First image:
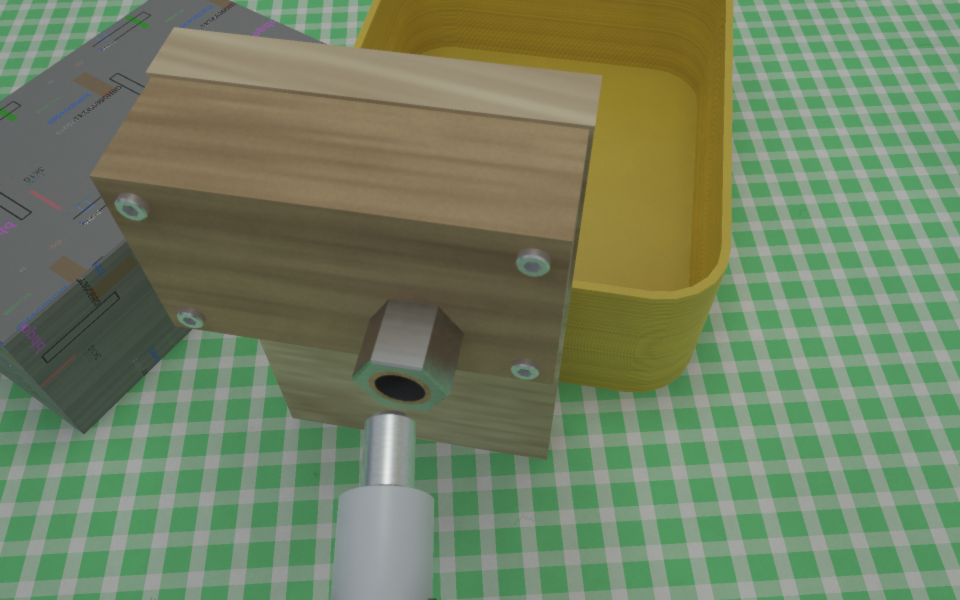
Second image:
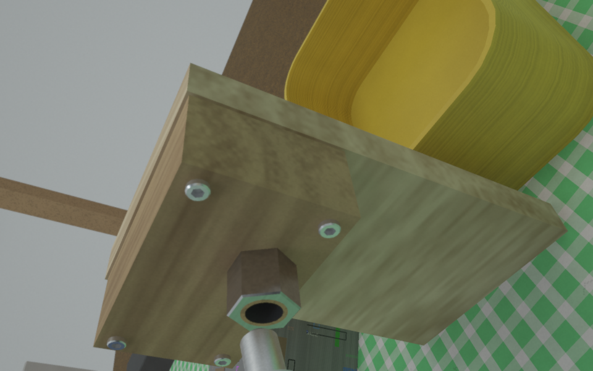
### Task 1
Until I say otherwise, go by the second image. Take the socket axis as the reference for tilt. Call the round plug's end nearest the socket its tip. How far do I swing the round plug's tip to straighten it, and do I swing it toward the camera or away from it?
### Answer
8°, toward the camera
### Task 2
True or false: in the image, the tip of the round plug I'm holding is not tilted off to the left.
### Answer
False
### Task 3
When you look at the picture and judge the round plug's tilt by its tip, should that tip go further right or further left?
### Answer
The tip should go further right.
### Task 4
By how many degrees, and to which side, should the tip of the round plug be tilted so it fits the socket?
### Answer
8° to the right
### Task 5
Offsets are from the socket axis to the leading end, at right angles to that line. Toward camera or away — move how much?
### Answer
1.1 mm away from the camera.
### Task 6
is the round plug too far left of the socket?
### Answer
yes
